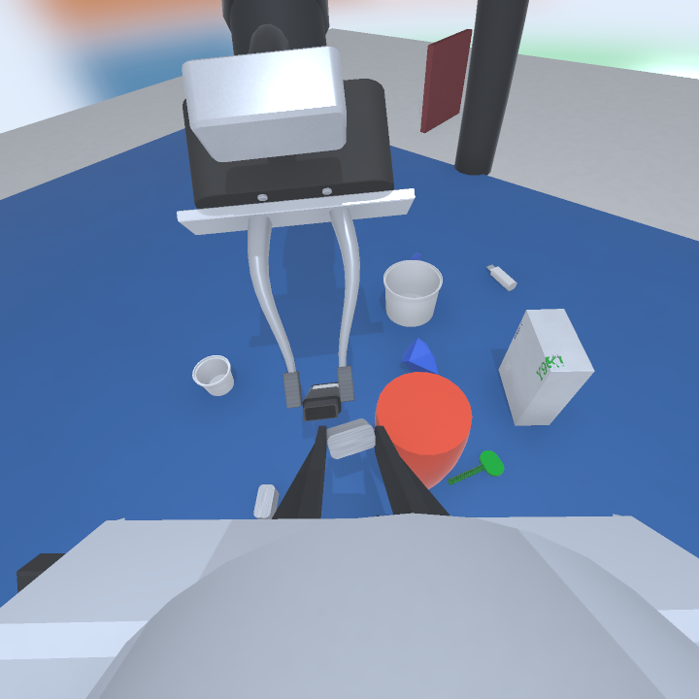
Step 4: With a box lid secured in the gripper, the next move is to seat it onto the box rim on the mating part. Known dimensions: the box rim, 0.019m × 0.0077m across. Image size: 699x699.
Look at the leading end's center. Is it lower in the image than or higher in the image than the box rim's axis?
lower

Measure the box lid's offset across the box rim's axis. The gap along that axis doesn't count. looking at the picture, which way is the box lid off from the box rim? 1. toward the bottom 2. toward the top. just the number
1

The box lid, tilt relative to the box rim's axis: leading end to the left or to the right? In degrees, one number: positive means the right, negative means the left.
-7

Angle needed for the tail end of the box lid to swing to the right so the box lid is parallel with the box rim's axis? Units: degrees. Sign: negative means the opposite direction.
-7

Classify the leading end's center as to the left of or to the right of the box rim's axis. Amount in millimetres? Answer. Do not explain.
right, 14.6 mm

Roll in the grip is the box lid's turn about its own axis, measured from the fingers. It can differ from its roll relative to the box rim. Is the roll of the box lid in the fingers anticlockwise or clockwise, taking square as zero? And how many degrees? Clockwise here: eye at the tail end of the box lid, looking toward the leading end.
anticlockwise, 16°

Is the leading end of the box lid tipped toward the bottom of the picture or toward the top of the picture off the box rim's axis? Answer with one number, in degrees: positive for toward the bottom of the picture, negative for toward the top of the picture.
1

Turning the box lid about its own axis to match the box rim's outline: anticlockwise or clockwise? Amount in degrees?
clockwise, 9°

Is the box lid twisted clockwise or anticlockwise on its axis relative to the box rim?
anticlockwise
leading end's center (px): [347, 434]
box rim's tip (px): [320, 412]
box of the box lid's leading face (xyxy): [323, 416, 371, 451]
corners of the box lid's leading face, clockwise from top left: [323, 430], [365, 416], [371, 438], [329, 451]
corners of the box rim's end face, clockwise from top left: [302, 407], [336, 403], [338, 417], [303, 421]
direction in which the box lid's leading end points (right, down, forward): [-0.17, -0.04, 0.99]

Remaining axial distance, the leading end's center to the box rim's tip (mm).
Hard to tell from nearly end-on: roughly 5 to 26 mm. A side view would settle it.
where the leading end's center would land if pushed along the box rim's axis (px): [347, 430]
